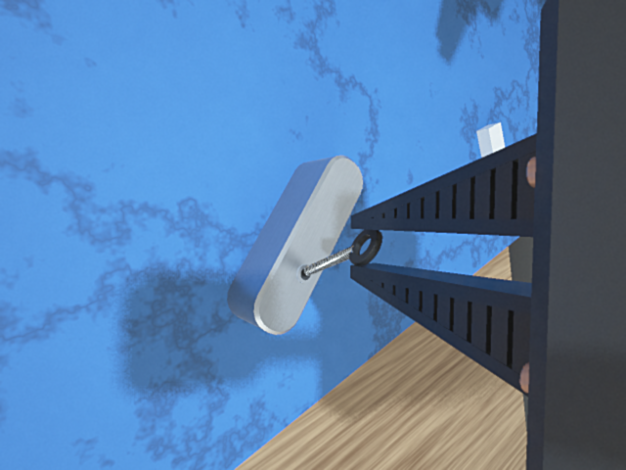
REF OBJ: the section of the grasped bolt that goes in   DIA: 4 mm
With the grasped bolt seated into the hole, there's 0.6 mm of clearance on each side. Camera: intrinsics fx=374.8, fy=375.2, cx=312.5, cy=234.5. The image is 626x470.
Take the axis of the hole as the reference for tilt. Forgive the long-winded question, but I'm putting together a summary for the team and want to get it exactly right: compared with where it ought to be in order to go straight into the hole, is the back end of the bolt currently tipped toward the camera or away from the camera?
Toward
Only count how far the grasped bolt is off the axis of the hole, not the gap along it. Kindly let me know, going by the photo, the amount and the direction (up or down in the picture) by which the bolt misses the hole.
Up, 1 mm
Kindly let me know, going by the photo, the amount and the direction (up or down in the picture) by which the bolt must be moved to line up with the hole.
Down, 1 mm
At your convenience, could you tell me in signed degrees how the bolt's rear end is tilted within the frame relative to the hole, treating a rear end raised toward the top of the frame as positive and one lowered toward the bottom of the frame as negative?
+19.7°
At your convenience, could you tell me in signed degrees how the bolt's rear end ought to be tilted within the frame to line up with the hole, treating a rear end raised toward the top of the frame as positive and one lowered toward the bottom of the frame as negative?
-19.7°
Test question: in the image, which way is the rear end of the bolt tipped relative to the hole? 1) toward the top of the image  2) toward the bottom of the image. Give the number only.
1
